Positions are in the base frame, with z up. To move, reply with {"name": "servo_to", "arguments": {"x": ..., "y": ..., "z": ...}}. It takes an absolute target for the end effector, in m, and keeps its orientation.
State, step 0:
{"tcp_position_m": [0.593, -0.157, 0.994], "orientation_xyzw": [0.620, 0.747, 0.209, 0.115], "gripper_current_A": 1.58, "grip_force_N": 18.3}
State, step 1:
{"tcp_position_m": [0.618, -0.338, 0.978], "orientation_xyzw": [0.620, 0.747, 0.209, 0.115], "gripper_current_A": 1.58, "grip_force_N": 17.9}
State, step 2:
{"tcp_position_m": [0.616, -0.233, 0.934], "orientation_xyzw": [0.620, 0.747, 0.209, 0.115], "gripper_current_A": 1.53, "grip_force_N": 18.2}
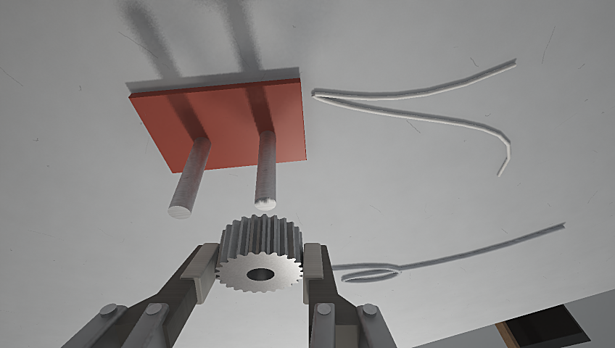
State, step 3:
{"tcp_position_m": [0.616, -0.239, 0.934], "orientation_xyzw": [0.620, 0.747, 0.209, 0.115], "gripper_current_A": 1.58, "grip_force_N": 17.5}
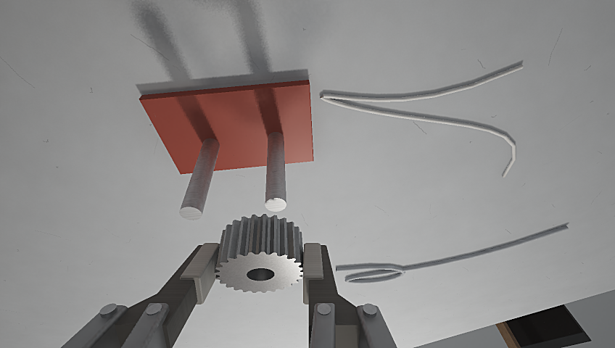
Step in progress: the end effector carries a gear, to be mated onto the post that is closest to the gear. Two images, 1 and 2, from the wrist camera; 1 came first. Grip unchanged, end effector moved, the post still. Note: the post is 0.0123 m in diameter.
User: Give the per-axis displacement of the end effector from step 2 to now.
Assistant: [0.000, -0.006, 0.000]
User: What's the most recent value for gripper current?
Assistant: 1.58 A
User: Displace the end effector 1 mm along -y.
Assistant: {"name": "servo_to", "arguments": {"x": 0.616, "y": -0.240, "z": 0.934}}
